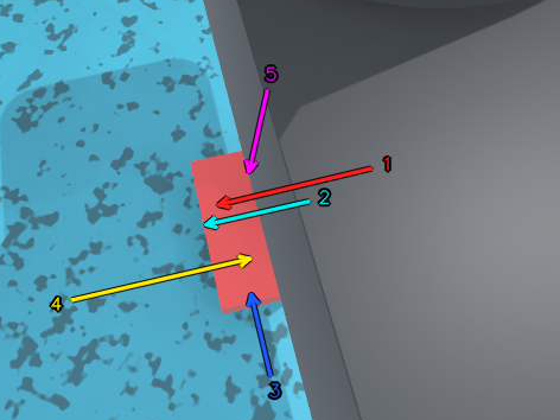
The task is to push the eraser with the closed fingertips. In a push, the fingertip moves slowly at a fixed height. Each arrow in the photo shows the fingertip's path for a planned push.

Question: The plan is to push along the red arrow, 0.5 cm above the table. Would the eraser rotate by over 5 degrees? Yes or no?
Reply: Yes

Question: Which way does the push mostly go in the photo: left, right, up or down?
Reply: left

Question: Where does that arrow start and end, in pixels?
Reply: From (370, 168) to (218, 204)
